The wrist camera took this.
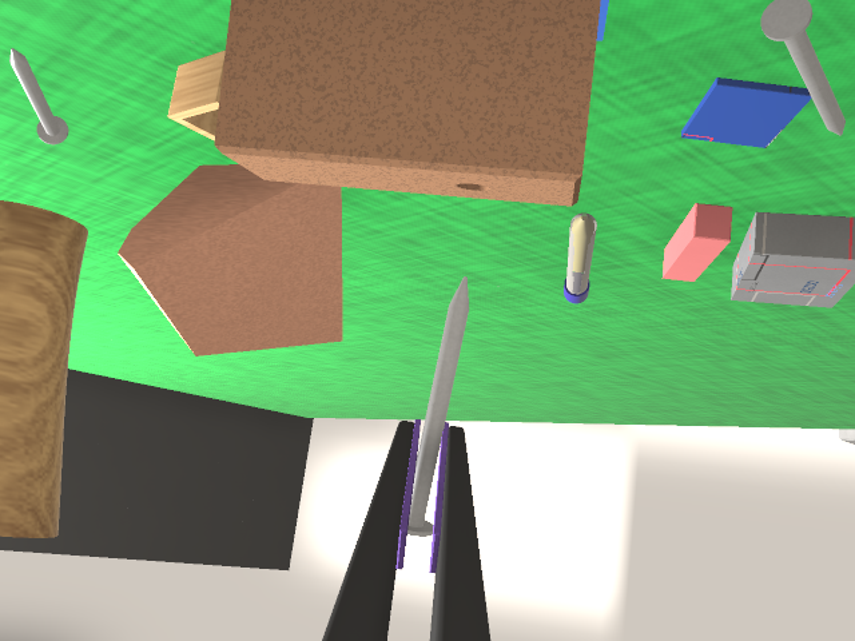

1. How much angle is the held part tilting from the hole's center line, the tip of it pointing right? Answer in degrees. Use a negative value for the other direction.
6

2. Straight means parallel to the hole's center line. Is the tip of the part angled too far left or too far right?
Too far right

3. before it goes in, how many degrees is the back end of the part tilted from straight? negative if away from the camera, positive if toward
-8°

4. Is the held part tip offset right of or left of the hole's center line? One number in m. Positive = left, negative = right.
-0.0005

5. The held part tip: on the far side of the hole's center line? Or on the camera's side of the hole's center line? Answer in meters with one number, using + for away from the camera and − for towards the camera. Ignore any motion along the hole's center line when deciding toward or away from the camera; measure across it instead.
0.0007
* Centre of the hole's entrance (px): [473, 187]
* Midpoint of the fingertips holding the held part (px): [430, 438]
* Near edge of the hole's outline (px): [473, 184]
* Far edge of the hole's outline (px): [472, 190]
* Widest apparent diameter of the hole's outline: 33 px
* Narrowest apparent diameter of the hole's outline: 6 px
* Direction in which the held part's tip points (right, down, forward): [0.20, -0.97, -0.11]
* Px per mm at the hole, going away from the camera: 0.8
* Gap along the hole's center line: 0.0200 m
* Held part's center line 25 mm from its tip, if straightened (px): [453, 388]
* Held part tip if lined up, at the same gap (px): [463, 276]
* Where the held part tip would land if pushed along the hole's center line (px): [475, 187]
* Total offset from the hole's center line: 0.0009 m
